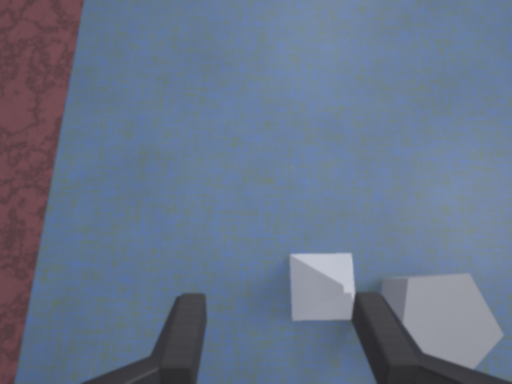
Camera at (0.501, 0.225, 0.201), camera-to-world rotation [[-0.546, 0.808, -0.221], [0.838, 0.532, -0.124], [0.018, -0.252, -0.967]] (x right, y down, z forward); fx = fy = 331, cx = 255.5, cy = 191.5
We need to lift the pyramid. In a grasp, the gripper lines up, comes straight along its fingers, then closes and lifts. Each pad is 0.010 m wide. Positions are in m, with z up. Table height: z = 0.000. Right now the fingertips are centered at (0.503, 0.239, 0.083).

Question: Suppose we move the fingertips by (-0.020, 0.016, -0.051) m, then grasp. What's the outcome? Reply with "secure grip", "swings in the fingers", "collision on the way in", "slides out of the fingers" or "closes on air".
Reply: secure grip

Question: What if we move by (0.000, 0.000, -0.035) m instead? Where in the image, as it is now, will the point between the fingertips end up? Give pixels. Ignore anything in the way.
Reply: (272, 300)

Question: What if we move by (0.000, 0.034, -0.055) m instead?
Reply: (328, 337)

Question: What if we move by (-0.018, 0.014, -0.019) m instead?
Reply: (329, 284)

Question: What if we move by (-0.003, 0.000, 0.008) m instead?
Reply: (287, 300)
